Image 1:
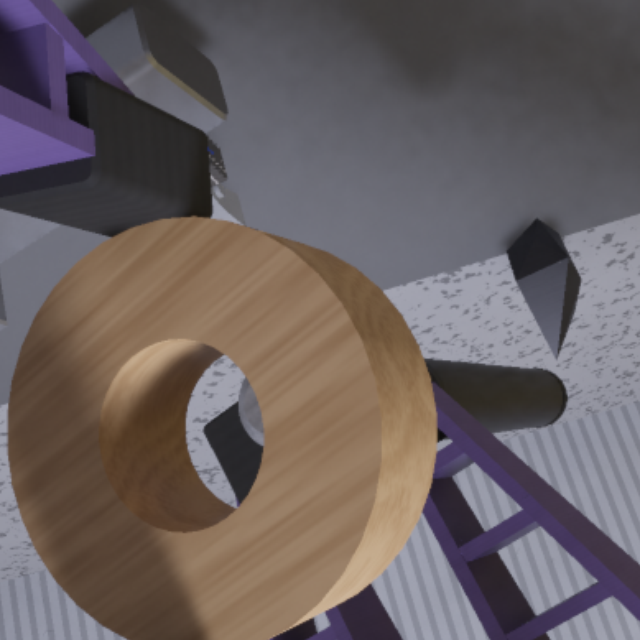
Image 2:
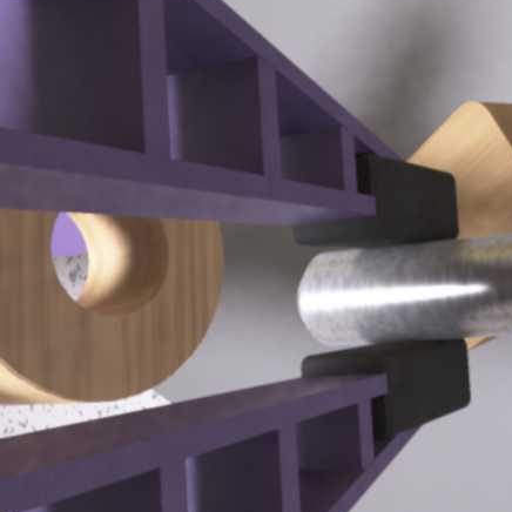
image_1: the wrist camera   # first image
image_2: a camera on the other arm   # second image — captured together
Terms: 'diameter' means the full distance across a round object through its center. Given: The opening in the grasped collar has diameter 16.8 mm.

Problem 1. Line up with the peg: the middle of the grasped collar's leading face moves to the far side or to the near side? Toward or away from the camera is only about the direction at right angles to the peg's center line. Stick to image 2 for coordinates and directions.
far side
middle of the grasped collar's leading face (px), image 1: [257, 429]
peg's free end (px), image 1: [271, 403]
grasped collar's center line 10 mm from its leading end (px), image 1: [204, 433]
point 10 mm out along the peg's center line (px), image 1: [230, 404]
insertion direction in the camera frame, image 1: [0.40, 0.01, 0.92]
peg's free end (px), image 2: [317, 299]
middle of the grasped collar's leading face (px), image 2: [115, 250]
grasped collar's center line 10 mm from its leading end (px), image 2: [55, 256]
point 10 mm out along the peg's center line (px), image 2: [252, 305]
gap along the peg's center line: 24 mm
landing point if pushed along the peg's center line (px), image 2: [271, 232]
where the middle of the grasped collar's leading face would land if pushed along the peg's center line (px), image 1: [352, 422]

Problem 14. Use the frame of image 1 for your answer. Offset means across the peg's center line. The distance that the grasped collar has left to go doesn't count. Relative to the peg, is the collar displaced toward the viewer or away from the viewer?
Toward the viewer

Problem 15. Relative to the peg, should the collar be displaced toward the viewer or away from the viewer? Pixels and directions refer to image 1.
Away from the viewer
